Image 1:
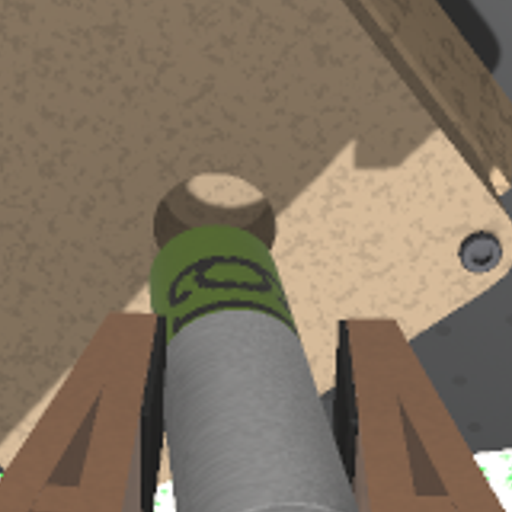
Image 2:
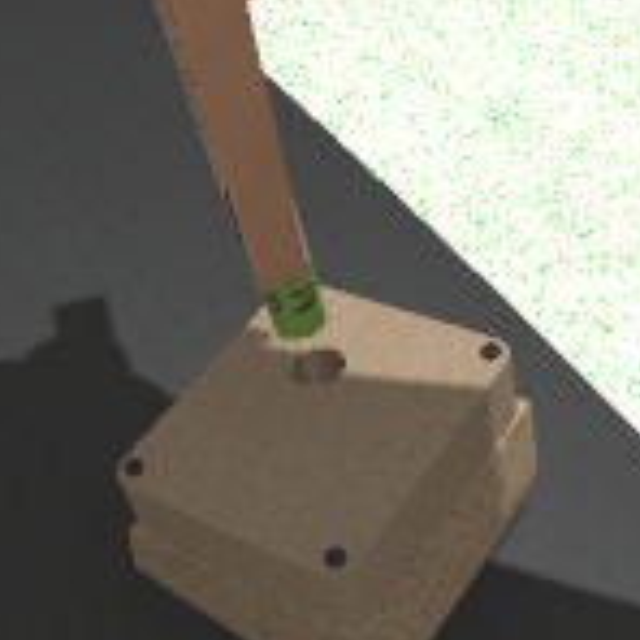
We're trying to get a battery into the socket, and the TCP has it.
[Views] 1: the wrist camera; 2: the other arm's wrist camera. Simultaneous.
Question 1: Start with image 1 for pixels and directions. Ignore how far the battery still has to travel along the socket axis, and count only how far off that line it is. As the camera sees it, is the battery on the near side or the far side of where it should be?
the near side
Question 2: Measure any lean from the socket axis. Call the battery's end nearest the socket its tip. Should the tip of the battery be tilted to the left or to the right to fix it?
The tip should be tilted to the right.
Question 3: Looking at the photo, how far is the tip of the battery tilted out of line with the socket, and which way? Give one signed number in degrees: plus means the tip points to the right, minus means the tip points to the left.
-7°
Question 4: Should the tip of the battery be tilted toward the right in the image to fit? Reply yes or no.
yes
